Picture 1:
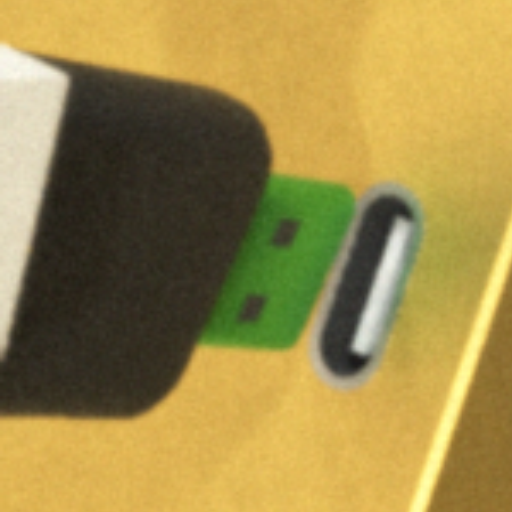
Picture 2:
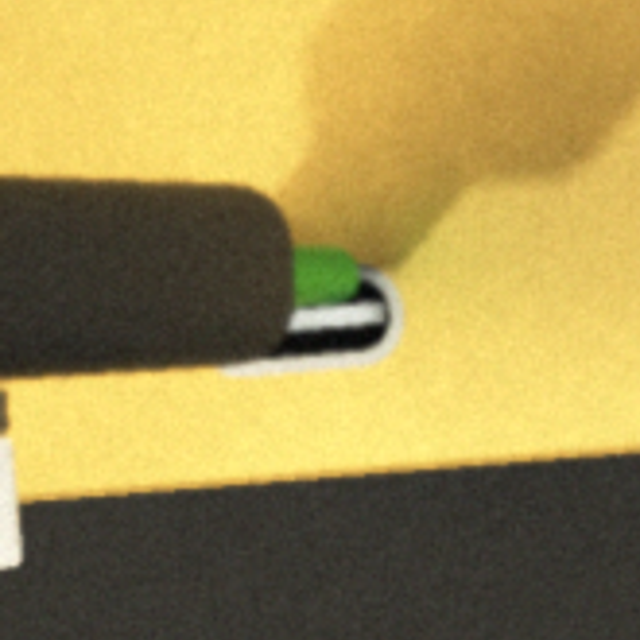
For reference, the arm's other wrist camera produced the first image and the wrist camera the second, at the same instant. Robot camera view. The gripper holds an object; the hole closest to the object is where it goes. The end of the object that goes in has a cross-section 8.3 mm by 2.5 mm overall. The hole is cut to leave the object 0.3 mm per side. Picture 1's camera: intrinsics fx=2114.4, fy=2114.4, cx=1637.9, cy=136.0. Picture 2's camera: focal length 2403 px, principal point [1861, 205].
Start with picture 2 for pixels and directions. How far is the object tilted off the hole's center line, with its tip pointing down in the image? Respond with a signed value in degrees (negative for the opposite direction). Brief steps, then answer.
Tip at [269, 279]
10 mm back along its center line: [65, 282]
If it were straight, that would be at [50, 298]
The difference has a component of 14.5 px up in the image
At about 26.88 px/mm, that's 14.5 / 26.88 = 0.5 mm
Its rear end leans asin(0.5 / 10) = 3° that way, so its tip points down in the image
So: 3

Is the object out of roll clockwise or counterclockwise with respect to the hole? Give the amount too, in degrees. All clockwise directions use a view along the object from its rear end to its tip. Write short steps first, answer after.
Across its tip, its midline runs from [268, 249] to [270, 309]
Matched to the hole, that would run from [267, 249] to [271, 309]
So it's rolled about 2° clockwise
So: Clockwise, 2 degrees

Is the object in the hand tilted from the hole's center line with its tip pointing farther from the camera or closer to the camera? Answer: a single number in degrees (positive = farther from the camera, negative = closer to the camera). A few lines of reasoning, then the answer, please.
If it were straight, the object would be seen about 43° from end-on
It's seen about 39° from end-on
Its rear end leans 43 - 39 = 4° closer to the camera, so its tip points farther from the camera
So: 4
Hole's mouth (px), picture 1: [367, 285]
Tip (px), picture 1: [313, 267]
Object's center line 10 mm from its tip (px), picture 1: [108, 245]
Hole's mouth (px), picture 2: [298, 320]
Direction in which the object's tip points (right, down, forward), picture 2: [0.10, 0.02, 0.99]
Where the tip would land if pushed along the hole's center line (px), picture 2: [298, 276]
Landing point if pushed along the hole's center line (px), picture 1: [339, 267]

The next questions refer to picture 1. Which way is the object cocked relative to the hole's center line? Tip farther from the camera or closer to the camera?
Closer
